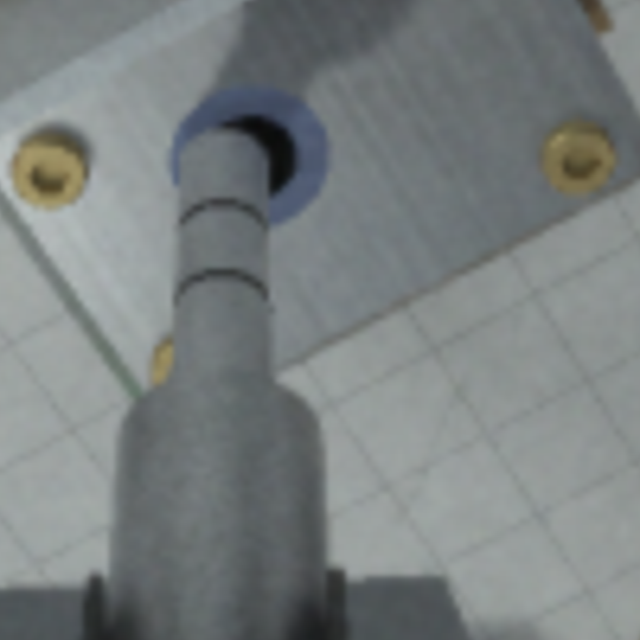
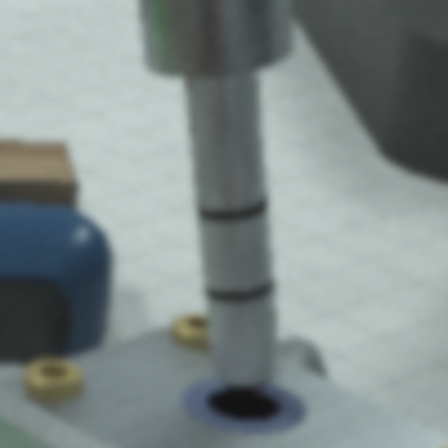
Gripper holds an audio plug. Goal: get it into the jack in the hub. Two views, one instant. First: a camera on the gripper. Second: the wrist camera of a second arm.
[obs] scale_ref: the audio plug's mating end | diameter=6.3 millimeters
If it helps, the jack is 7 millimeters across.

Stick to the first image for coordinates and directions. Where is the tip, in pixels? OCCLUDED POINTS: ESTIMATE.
(223, 158)
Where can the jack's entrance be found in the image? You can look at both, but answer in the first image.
(250, 158)
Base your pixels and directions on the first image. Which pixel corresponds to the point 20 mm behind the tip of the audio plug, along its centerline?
(221, 340)
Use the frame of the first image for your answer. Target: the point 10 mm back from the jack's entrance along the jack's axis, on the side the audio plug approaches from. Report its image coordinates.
(260, 220)
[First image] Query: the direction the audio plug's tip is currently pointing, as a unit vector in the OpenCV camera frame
[-0.03, -0.57, 0.82]
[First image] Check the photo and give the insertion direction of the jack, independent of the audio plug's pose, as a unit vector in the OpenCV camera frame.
[-0.10, -0.41, 0.91]
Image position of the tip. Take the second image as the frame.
(247, 380)
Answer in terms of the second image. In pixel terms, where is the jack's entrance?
(243, 405)
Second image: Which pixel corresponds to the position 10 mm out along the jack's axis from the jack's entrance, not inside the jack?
(256, 303)
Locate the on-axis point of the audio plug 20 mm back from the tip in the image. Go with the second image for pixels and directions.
(229, 170)
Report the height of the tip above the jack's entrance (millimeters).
1.5
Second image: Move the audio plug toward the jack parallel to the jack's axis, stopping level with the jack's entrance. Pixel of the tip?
(245, 394)
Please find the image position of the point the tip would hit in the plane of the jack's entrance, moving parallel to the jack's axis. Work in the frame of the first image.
(222, 149)
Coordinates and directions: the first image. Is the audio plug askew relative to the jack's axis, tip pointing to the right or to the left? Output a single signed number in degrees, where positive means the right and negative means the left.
5
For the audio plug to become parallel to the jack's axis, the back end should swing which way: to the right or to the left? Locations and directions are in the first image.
right
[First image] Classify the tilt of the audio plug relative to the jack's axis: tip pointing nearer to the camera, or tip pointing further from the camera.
nearer
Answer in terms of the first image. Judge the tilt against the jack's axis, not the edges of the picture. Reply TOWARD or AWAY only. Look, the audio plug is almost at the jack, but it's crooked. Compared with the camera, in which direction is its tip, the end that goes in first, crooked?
TOWARD
